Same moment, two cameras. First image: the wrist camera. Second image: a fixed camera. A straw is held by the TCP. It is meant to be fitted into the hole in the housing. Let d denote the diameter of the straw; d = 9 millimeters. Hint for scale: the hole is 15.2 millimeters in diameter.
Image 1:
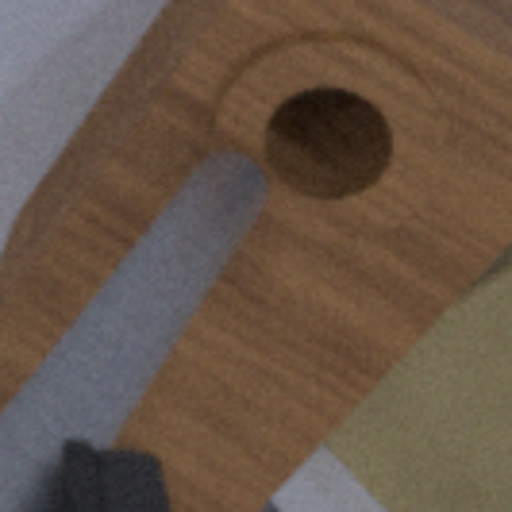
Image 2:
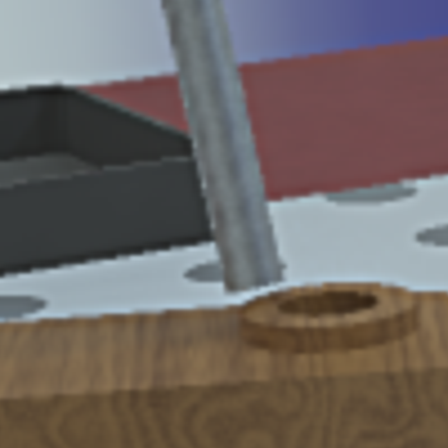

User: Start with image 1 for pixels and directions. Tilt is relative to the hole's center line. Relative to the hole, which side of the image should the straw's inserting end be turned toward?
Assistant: Left
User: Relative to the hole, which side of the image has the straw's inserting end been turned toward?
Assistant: Right
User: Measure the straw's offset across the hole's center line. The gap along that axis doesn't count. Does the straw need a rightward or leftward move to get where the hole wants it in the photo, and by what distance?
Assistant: Rightward, 11.7 mm
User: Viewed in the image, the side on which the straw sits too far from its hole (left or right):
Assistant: Left
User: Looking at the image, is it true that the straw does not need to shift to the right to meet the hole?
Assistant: No
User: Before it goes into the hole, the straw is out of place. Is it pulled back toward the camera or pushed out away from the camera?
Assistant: Pushed out
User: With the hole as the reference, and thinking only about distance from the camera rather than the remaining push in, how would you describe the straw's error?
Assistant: Further from the camera than the target
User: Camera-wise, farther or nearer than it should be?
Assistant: Farther
